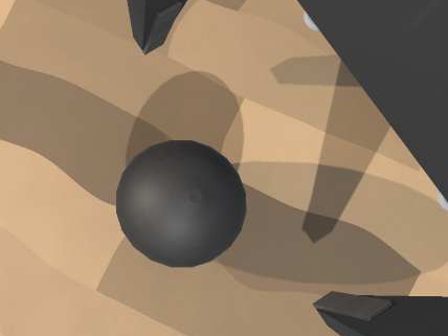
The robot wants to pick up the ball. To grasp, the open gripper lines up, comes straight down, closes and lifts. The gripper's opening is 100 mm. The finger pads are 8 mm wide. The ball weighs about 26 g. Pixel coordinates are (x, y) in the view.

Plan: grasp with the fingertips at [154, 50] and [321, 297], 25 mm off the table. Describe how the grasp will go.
It slips out as the fingers close.
